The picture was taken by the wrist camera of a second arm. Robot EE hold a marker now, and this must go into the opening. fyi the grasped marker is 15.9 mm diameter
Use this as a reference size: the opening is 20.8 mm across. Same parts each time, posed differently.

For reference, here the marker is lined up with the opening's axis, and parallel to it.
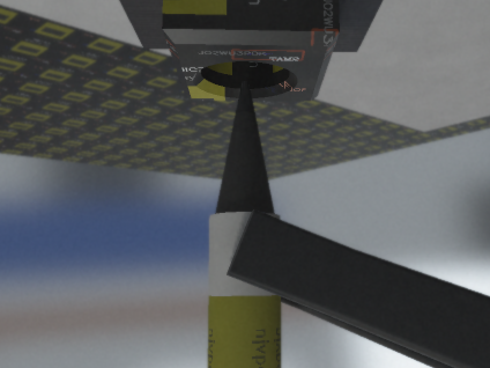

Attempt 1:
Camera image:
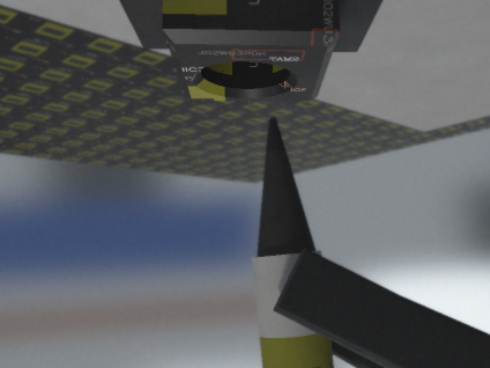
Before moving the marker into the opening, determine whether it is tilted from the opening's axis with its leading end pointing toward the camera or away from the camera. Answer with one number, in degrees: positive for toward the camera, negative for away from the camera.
3.7
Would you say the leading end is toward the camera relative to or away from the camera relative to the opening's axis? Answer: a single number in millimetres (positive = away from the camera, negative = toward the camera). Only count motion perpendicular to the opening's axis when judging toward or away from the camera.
1.0
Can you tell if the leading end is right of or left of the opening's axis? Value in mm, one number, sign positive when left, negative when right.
-6.3
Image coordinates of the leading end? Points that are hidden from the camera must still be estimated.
(272, 118)

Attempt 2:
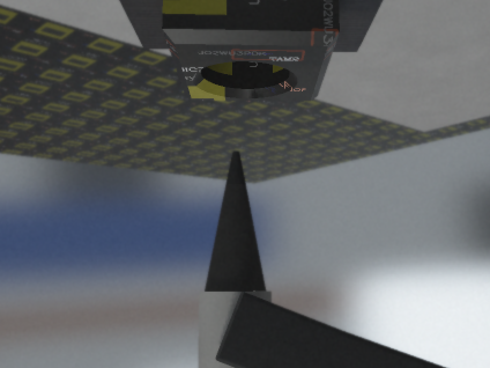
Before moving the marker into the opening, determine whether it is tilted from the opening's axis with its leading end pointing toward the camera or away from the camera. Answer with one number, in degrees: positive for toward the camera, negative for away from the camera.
0.0
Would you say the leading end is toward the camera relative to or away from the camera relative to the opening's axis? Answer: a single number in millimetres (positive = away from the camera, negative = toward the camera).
0.9
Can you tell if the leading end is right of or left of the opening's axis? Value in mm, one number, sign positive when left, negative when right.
2.1
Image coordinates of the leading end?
(236, 151)

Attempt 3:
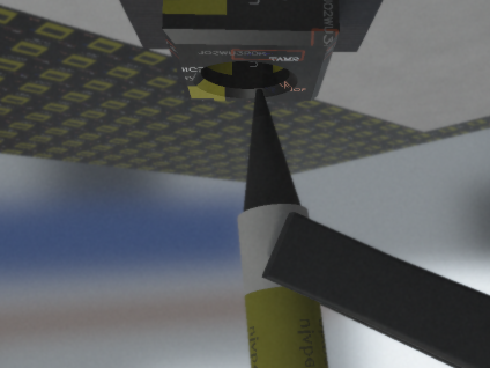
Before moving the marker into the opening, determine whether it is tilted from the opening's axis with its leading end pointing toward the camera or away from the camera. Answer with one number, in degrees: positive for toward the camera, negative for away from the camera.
-9.8
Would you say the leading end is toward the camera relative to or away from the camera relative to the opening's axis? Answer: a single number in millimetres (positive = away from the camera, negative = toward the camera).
4.5
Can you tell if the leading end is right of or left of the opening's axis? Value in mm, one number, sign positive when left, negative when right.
-3.2
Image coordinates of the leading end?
(259, 90)

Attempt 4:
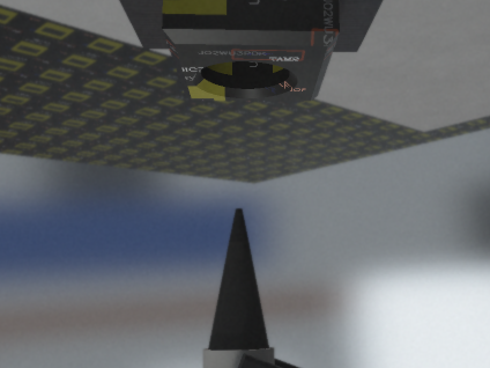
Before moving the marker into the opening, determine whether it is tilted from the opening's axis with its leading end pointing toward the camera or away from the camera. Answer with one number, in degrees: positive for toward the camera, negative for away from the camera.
-2.7
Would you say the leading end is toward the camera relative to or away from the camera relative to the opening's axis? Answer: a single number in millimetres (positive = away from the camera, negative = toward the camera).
5.7
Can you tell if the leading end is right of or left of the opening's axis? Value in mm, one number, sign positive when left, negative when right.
1.4
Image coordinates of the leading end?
(238, 208)

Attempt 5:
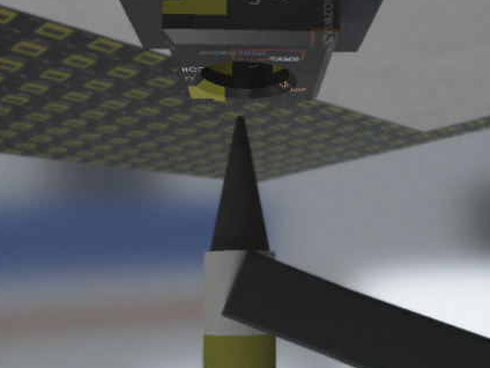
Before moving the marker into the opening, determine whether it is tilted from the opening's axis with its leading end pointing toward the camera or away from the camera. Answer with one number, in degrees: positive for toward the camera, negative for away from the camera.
0.1
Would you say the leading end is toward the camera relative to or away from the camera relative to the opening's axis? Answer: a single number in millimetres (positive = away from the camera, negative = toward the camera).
1.1
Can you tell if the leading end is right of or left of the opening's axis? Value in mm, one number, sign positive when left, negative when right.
1.1
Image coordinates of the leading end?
(240, 116)

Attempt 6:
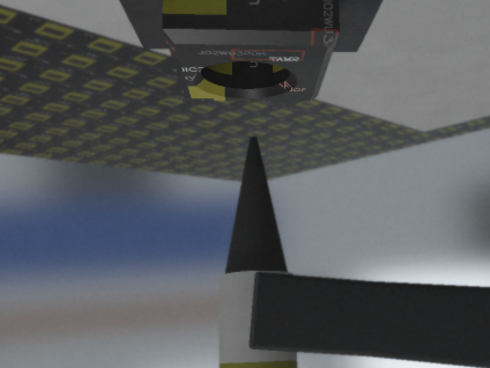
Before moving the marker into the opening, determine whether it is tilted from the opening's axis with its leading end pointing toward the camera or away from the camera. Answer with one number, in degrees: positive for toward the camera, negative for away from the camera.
-6.6
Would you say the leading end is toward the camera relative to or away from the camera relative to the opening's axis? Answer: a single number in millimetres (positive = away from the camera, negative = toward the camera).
-1.4
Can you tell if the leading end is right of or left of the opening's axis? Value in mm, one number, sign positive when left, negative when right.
-1.9
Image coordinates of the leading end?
(253, 137)

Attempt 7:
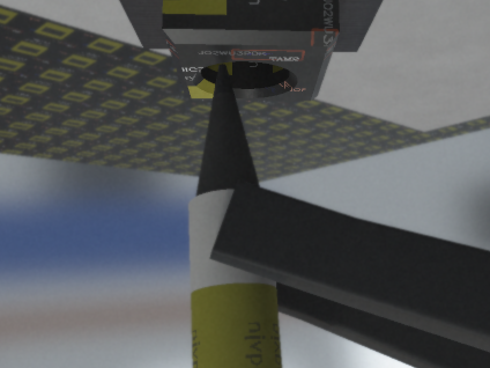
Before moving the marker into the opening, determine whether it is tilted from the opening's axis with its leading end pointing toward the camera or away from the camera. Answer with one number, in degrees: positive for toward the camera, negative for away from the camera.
-11.3
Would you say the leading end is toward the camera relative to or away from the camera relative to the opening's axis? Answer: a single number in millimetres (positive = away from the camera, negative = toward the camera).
-10.2
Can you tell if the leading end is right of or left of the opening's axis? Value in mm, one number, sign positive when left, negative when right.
5.1
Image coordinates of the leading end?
(222, 65)
